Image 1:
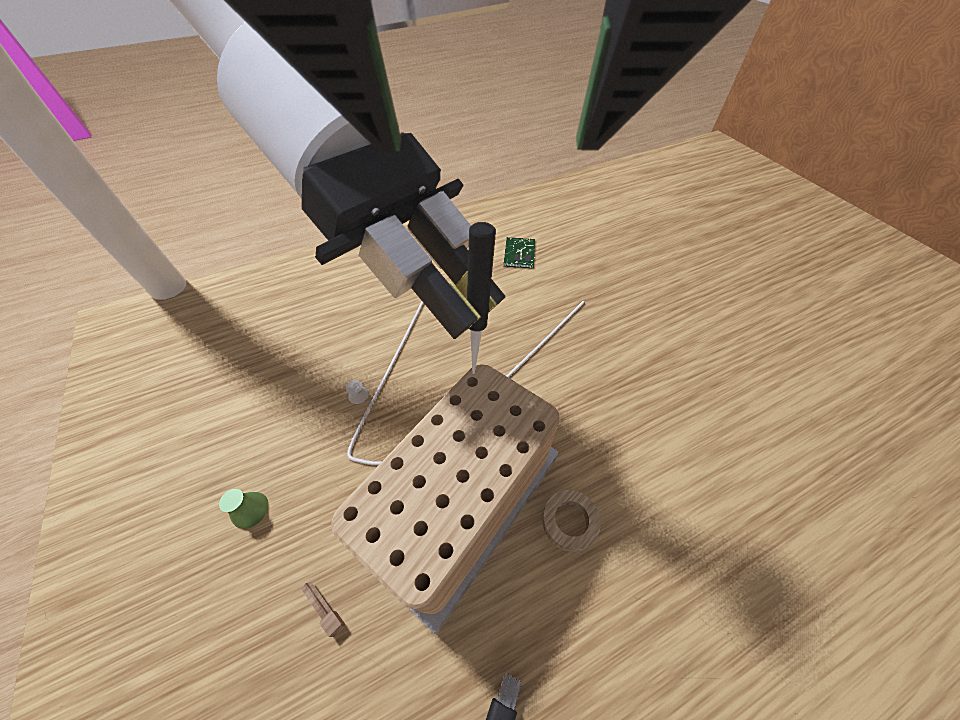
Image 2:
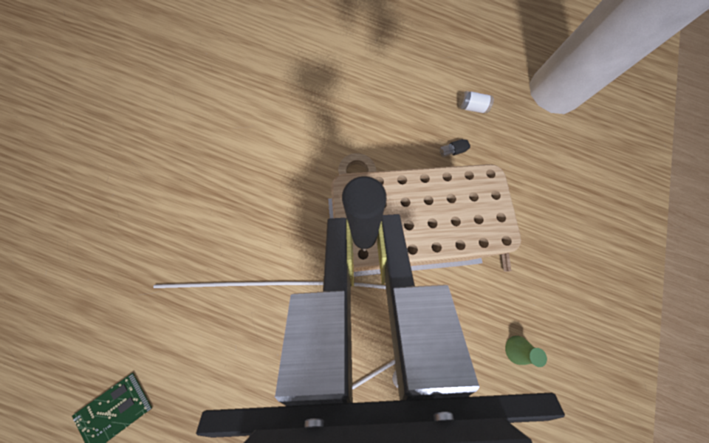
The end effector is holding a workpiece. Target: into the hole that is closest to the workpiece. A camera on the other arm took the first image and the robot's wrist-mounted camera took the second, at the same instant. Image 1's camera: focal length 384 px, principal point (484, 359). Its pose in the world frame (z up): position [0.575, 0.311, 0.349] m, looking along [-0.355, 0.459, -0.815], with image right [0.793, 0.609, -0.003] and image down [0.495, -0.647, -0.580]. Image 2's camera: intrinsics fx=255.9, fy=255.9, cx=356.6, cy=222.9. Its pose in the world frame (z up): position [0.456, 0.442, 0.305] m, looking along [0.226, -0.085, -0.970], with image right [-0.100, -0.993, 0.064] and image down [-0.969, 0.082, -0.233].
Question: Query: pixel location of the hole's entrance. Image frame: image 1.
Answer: (472, 381)
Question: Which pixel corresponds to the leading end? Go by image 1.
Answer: (473, 373)
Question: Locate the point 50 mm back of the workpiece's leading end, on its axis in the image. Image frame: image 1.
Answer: (476, 322)
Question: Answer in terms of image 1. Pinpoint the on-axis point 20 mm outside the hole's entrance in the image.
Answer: (471, 366)
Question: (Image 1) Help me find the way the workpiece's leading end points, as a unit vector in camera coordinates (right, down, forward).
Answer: [-0.06, 0.63, 0.77]
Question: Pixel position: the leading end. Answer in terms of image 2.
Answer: (364, 249)
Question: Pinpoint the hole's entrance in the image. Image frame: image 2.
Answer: (363, 254)
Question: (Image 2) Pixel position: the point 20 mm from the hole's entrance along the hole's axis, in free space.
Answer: (365, 250)
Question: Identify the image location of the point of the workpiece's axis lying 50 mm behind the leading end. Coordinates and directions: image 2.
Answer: (364, 236)
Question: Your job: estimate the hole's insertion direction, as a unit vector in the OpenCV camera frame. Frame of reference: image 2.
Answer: [-0.06, 0.23, 0.97]
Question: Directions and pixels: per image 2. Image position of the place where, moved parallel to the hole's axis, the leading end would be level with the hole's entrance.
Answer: (363, 252)
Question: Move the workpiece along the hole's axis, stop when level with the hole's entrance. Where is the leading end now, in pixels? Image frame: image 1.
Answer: (473, 383)
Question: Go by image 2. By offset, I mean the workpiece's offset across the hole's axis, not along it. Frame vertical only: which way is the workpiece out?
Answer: Toward the top
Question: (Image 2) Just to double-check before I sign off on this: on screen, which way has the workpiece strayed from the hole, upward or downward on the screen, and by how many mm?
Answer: Upward, 1.7 mm
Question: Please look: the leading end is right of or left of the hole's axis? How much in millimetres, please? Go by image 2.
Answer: left, 0.1 mm
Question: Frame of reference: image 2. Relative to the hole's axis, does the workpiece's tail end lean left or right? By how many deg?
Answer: left, 5°
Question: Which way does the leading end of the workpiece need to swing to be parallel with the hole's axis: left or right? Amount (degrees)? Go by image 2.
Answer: left, 5°
